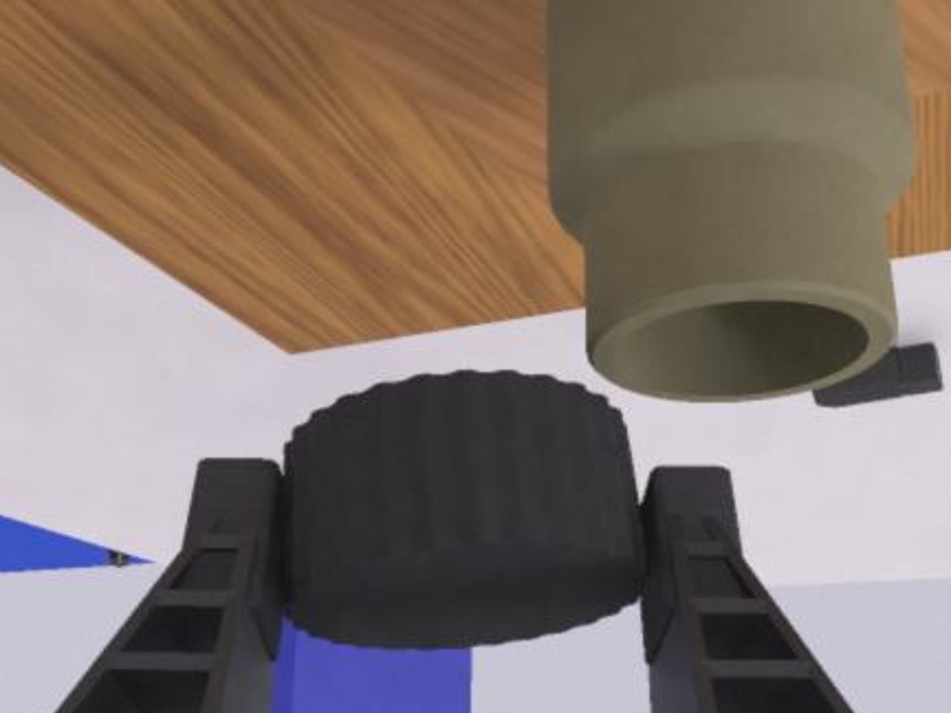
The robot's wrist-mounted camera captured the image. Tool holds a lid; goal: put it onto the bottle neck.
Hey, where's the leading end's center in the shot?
[456, 451]

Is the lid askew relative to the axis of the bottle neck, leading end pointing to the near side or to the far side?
Far side

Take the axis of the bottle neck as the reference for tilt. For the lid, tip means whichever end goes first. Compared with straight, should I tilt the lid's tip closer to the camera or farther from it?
Closer to the camera.

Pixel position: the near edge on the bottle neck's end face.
[758, 289]

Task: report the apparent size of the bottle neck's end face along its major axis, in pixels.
299 px

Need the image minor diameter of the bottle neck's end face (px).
111 px

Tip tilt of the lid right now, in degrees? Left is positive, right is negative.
+6.7°

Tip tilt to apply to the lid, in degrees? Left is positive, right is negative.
-6.7°

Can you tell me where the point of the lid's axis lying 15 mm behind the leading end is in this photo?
[466, 559]

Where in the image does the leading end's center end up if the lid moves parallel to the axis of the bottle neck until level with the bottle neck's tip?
[458, 368]

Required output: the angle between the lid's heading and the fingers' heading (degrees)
10.7 deg

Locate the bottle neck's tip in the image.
[738, 353]

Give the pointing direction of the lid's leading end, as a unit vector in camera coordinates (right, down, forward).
[-0.10, -0.90, 0.43]

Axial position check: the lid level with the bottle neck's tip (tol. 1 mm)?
No
